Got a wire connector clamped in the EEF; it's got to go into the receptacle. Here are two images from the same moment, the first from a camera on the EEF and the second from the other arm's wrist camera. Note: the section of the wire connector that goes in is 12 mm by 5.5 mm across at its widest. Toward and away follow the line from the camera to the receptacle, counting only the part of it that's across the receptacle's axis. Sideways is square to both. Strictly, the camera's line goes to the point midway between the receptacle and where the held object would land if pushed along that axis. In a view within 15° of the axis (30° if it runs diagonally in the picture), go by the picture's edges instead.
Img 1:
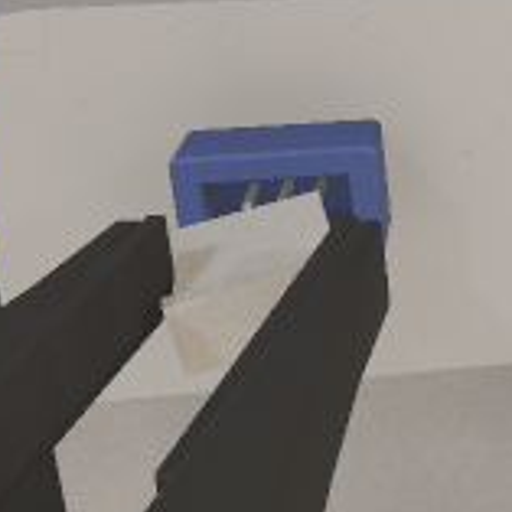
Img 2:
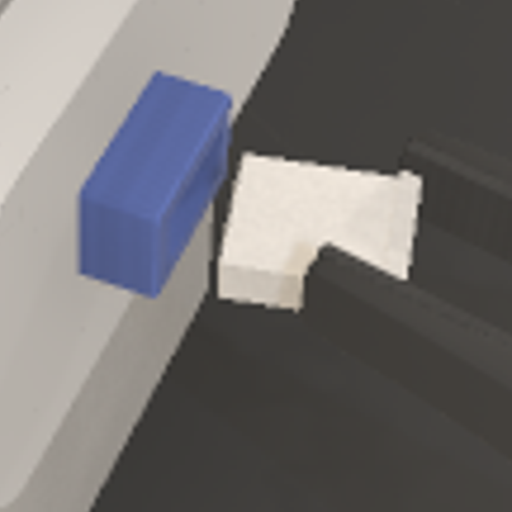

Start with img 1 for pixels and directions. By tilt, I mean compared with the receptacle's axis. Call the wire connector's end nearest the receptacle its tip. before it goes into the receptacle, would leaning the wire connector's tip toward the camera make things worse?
no

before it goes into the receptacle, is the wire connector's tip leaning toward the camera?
no

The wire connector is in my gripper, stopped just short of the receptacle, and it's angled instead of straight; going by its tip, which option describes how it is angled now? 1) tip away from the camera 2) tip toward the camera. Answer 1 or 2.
1

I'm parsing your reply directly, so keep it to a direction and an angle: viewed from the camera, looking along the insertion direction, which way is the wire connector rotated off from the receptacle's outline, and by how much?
counterclockwise 9°

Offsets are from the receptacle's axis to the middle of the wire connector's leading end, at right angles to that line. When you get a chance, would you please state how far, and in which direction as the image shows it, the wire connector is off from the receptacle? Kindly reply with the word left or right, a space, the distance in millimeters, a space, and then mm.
left 1.0 mm

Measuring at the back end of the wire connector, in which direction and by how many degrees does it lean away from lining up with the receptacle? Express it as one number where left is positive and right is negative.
-10°

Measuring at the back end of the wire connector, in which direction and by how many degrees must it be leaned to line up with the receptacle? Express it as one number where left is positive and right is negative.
+10°

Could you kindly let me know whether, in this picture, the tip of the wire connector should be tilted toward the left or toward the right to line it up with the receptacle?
The tip should be tilted toward the right.

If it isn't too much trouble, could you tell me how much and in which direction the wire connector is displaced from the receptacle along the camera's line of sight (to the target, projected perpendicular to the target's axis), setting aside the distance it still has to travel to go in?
1.2 mm away from the camera

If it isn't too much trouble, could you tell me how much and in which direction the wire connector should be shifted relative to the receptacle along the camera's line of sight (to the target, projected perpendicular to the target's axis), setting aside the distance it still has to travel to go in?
1.2 mm toward the camera

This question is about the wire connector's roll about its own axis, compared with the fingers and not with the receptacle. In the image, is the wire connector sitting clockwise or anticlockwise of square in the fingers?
anticlockwise

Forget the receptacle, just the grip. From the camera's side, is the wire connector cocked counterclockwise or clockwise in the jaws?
counterclockwise

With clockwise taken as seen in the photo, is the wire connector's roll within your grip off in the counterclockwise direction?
Yes
